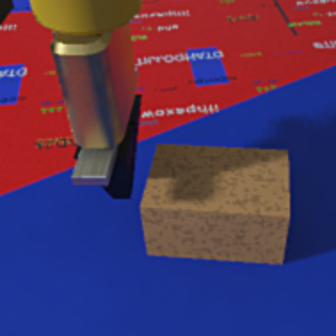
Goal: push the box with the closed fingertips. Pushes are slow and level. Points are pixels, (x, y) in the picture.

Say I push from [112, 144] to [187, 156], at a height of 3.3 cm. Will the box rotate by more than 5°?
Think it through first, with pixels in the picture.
In the picture, it goes mostly right.
The center of mass is at [218, 202]. Projected to the push's height, it's at [218, 187].
The push's line passes above the center of mass.
Pushing right, above the center of mass, turns it clockwise.
Answer: Yes
